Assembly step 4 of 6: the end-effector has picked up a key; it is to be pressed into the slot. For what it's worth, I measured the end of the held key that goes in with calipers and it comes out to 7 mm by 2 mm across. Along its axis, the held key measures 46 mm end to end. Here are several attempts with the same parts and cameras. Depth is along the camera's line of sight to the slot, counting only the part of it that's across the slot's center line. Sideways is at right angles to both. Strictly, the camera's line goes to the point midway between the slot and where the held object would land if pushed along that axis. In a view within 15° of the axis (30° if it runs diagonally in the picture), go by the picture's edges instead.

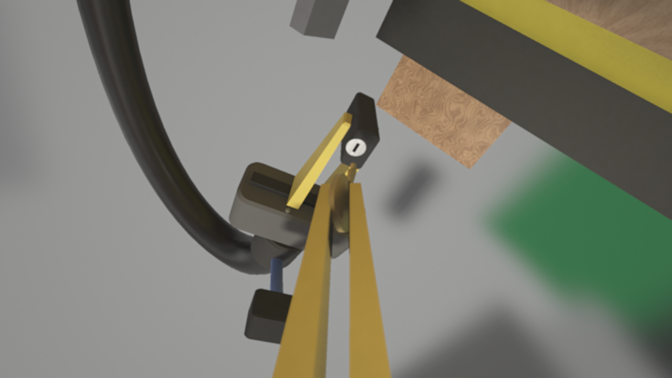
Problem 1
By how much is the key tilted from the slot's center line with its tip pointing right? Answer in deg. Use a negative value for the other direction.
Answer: +11
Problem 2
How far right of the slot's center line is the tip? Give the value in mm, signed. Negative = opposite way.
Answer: -1.1
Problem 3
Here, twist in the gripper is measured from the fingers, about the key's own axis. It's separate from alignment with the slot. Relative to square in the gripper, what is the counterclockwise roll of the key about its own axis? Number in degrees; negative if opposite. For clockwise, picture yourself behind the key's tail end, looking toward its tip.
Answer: +13
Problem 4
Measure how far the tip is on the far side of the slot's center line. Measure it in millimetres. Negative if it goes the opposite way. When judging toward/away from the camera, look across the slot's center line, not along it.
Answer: -2.0
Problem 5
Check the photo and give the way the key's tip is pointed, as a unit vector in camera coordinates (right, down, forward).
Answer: [0.23, -0.65, 0.72]
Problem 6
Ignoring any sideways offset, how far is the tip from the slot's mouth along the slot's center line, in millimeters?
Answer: 21.5 mm

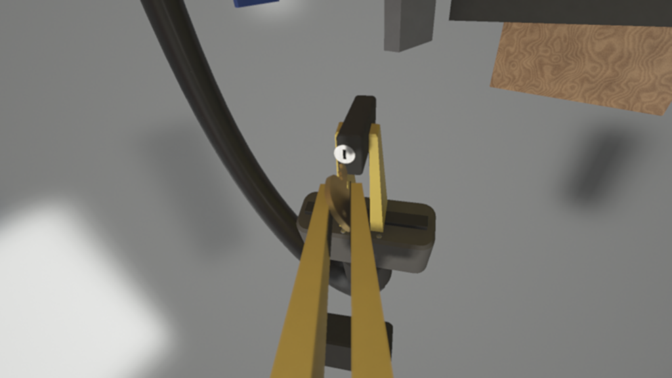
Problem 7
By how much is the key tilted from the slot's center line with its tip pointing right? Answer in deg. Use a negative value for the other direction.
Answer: -11
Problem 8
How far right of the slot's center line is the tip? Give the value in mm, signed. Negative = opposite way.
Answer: +1.5
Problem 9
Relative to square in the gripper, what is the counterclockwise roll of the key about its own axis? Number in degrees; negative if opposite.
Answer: +27
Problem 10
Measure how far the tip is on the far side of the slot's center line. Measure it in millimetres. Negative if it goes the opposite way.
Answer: +0.8
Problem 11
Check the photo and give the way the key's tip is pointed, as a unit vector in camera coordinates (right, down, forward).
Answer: [0.04, -0.65, 0.76]
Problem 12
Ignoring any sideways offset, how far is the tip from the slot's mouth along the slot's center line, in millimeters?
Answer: 9.3 mm

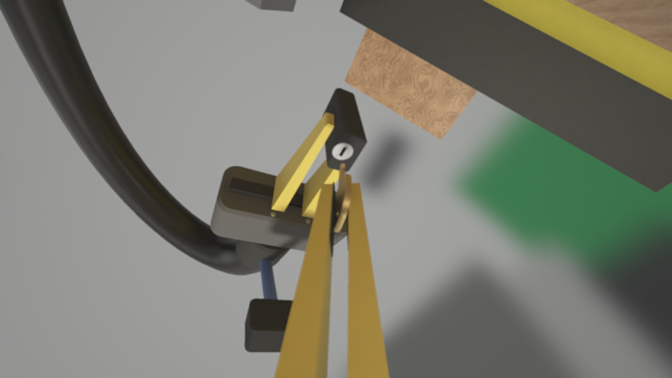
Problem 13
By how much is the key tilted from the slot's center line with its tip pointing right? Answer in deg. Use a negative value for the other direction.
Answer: +6
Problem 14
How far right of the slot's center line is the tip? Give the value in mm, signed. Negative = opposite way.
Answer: -1.6
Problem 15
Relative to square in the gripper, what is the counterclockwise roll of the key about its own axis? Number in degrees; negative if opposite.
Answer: -19
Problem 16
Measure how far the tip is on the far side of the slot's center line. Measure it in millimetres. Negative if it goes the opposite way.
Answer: +0.4
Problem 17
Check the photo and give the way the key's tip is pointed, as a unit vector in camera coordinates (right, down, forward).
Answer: [0.04, -0.65, 0.76]
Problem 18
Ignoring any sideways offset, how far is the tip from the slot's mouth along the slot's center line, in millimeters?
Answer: 11.9 mm

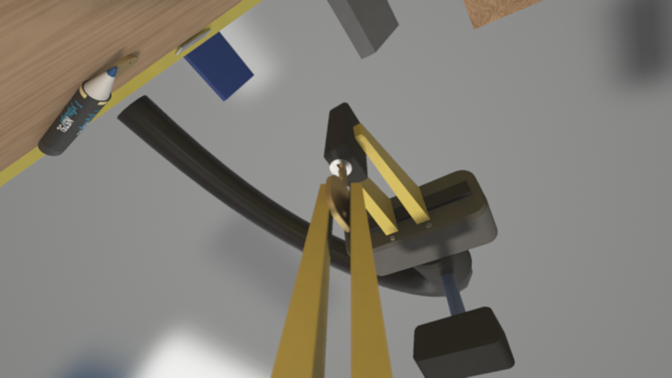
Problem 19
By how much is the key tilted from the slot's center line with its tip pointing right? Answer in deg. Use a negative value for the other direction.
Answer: 0
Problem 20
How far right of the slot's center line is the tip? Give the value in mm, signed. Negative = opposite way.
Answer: +1.2
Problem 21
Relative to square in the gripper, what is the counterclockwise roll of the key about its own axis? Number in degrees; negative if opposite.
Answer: +26
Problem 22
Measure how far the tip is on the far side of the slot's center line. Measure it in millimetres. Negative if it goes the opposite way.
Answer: -2.9
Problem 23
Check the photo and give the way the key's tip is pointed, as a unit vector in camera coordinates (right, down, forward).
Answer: [0.03, -0.66, 0.75]
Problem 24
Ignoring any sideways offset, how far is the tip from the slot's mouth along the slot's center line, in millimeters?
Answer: 0.2 mm

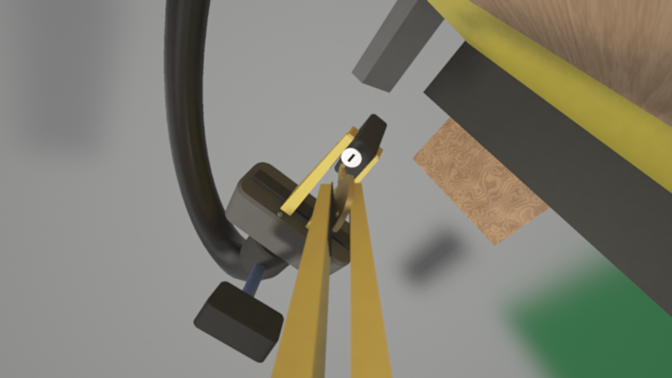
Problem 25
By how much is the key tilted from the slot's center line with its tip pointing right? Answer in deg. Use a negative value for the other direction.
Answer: -16
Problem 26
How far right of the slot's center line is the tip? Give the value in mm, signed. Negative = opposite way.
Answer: -2.8
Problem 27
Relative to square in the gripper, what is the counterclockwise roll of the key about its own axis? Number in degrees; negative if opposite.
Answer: -26
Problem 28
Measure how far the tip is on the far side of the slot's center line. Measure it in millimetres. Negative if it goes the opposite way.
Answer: -1.9
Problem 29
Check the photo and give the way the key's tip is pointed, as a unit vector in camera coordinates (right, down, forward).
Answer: [0.04, -0.65, 0.76]
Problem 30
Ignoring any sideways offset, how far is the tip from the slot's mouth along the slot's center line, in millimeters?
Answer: 17.3 mm

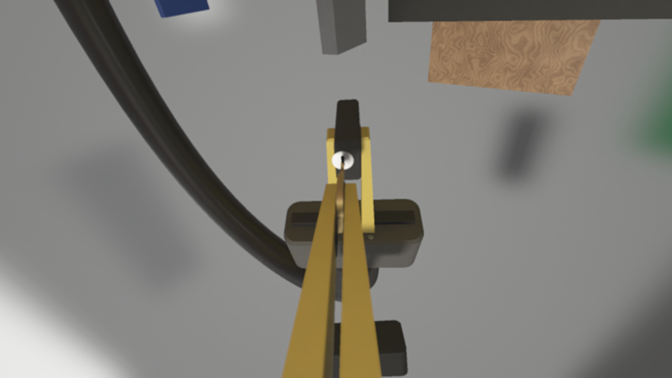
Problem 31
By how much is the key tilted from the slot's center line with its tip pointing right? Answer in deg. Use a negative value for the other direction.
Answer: 0
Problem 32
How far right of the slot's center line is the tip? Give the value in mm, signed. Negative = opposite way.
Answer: 0.0
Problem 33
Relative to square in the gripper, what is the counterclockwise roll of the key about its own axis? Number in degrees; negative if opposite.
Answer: 0
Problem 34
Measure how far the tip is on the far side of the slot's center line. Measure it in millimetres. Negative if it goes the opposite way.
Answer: 0.0
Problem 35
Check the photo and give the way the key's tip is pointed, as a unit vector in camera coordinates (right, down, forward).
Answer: [0.04, -0.65, 0.76]
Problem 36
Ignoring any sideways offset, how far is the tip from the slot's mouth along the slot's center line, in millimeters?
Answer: 4.6 mm

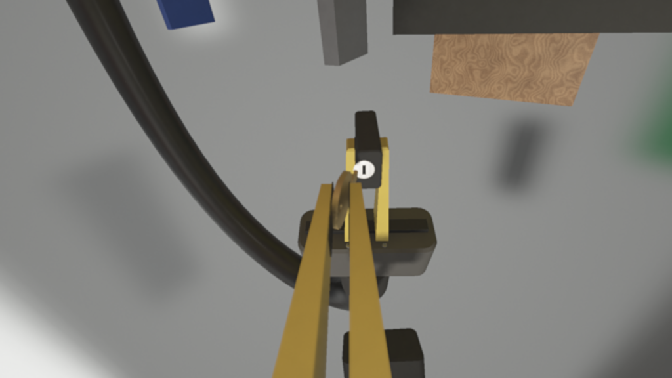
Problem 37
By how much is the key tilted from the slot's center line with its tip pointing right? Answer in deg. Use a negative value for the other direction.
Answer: +13
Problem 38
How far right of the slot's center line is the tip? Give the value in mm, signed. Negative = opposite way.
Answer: -4.6
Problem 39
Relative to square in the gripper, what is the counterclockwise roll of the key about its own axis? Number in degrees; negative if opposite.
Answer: -6
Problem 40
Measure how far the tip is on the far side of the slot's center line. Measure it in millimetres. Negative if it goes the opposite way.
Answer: -2.9
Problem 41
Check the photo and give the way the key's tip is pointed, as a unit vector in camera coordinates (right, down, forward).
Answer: [0.28, -0.46, 0.84]
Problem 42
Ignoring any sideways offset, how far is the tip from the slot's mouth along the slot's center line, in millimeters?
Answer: 6.9 mm

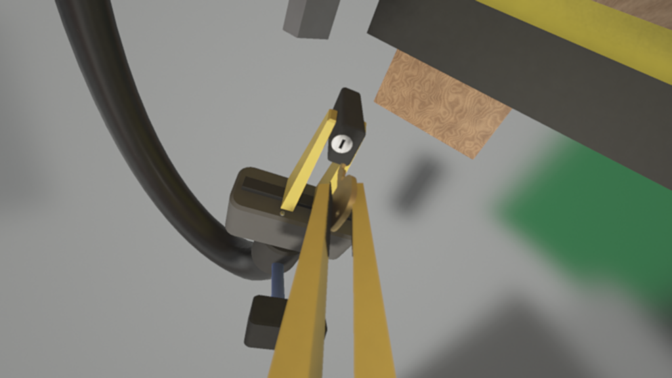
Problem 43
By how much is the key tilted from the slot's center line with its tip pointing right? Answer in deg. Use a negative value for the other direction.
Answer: +1
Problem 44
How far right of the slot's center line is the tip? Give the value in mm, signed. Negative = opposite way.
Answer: -0.1
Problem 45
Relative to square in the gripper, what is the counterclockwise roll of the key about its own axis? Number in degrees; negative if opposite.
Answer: -32
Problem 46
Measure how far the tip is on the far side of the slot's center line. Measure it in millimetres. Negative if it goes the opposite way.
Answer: +3.8
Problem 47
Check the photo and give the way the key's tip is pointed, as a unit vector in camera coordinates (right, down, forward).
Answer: [0.04, -0.65, 0.76]
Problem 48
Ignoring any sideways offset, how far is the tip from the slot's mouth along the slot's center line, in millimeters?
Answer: 17.1 mm
